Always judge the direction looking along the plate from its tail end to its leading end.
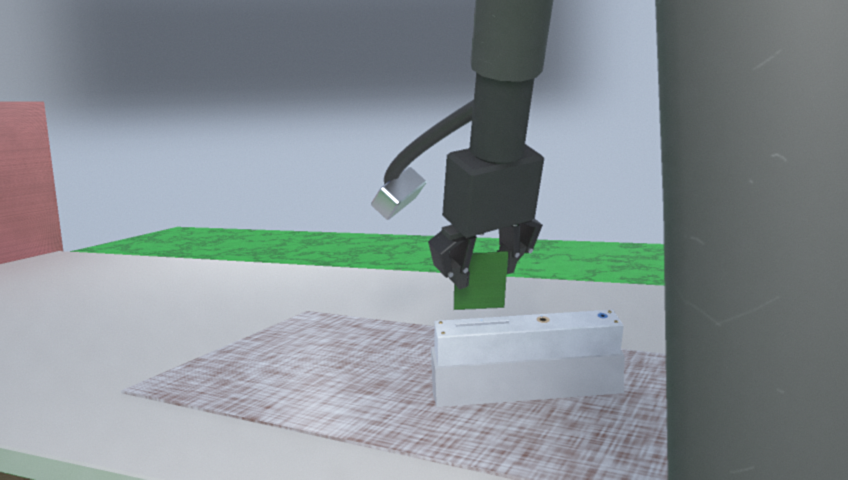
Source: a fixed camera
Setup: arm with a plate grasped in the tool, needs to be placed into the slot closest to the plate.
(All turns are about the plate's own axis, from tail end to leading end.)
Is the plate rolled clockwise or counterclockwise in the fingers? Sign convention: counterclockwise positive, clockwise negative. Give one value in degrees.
-24.7
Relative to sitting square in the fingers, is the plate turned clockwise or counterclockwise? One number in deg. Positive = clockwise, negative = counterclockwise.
24.7
